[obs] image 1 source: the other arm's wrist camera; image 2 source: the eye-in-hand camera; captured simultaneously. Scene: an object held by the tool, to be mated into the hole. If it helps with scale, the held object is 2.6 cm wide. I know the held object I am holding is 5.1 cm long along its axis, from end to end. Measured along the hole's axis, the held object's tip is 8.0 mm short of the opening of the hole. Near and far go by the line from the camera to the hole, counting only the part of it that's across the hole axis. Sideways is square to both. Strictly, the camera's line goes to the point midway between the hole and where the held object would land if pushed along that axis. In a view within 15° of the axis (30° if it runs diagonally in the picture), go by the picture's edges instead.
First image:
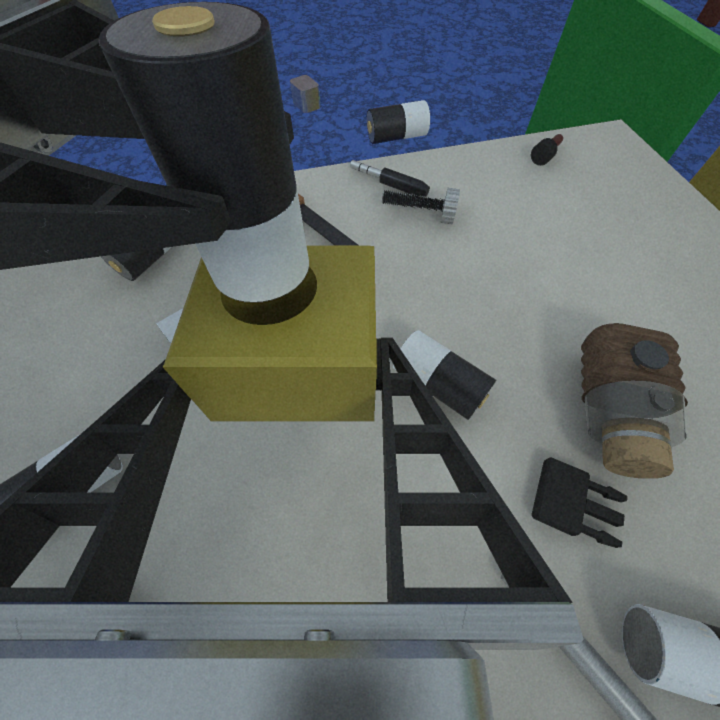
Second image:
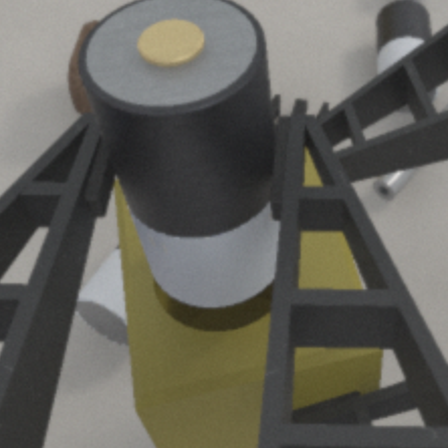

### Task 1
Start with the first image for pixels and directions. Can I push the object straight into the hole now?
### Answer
Yes. It's lined up and straight, so guide it straight in.
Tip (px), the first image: (261, 266)
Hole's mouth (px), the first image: (269, 287)
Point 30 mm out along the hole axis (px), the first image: (239, 191)
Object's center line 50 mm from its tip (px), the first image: (185, 26)
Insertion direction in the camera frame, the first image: [0.00, 0.53, 0.85]
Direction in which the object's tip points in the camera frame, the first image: [0.00, 0.53, 0.85]
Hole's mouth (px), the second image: (222, 269)
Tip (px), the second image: (218, 248)
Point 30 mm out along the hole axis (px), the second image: (200, 173)
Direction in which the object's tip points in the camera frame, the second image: [0.01, 0.63, 0.78]
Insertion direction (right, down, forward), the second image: [0.02, 0.63, 0.78]
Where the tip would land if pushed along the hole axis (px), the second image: (223, 270)
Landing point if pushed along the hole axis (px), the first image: (267, 287)
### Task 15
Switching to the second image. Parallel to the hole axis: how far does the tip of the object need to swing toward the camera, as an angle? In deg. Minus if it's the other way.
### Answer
0
